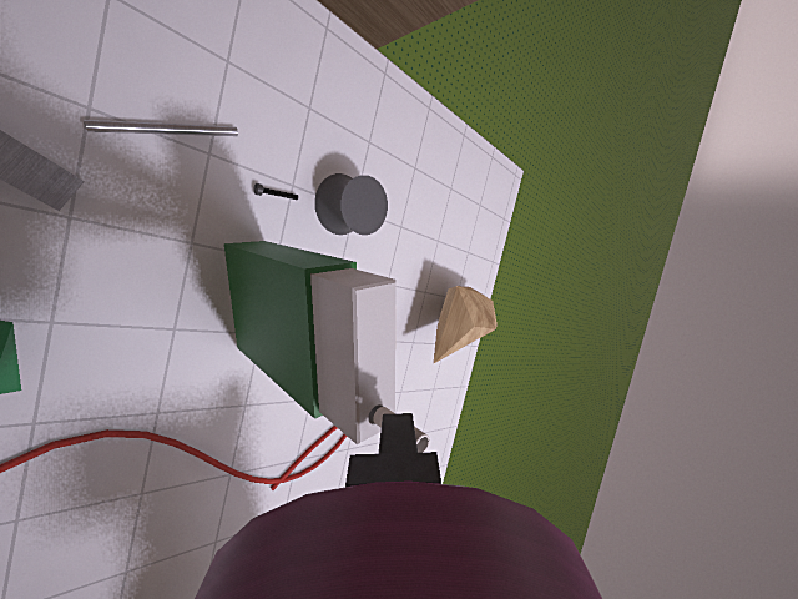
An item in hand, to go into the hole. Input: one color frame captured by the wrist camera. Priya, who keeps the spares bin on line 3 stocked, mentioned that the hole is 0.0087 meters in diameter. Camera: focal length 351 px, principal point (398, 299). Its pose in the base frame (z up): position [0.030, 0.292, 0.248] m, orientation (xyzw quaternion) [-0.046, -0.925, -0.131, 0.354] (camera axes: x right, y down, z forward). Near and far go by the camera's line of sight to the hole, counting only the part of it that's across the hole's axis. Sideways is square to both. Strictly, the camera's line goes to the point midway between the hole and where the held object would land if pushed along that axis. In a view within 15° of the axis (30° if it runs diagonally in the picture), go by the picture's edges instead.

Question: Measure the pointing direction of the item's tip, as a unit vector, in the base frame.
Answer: [-0.03, 0.04, -1.00]

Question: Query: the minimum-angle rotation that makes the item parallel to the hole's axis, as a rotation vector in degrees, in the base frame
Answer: [-2, -2, 0]

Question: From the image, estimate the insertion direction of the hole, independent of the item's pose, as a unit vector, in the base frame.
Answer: [0.00, 0.00, -1.00]
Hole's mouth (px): (376, 414)
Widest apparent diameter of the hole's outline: 21 px
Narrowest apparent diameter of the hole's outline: 13 px
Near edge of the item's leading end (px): (375, 411)
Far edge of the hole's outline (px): (381, 418)
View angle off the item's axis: 47 degrees
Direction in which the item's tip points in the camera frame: [-0.64, -0.18, 0.74]
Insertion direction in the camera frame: [-0.67, -0.21, 0.71]
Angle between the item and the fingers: 39 degrees
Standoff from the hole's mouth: 2.7 mm
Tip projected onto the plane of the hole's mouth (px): (377, 412)
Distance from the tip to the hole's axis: 0.9 mm
